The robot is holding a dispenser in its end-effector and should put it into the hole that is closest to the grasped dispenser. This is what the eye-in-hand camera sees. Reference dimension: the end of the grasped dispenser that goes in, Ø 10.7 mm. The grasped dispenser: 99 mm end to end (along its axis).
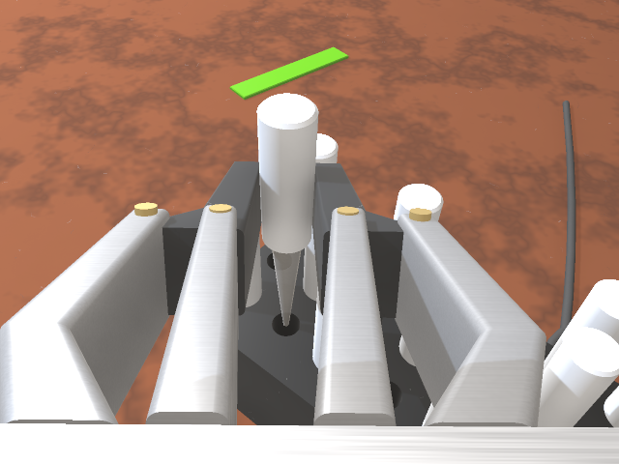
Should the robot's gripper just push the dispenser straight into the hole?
Yes. It's lined up and straight, so slide it straight in.

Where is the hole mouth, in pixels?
[286, 324]

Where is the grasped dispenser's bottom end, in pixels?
[286, 323]

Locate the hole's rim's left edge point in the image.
[271, 324]

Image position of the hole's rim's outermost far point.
[286, 312]

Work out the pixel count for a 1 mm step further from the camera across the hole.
2.1

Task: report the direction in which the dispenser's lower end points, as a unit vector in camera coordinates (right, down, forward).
[-0.04, 0.69, 0.72]

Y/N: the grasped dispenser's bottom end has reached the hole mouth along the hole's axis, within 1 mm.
yes

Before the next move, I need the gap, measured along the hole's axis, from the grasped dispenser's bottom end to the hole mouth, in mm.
0.2 mm

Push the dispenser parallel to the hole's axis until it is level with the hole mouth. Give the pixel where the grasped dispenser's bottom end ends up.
[286, 324]
